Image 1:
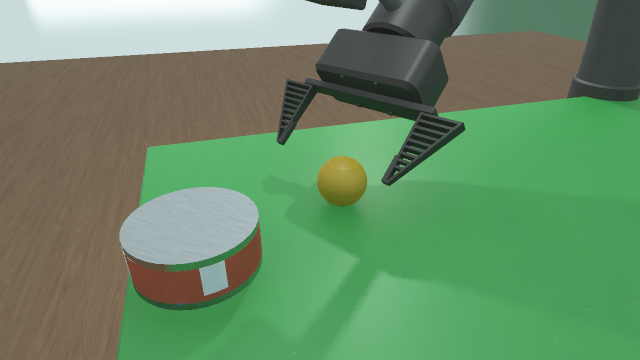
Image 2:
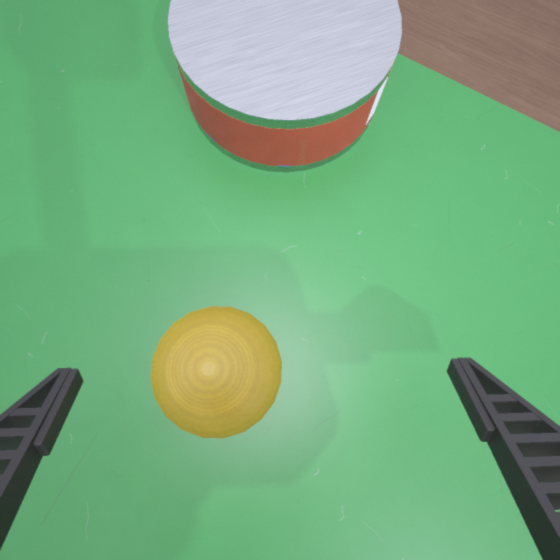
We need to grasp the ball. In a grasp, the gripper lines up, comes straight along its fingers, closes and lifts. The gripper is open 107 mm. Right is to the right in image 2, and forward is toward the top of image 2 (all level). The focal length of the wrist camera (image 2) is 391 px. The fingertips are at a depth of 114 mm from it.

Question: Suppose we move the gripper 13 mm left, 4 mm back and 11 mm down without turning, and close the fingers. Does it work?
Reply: Yes.
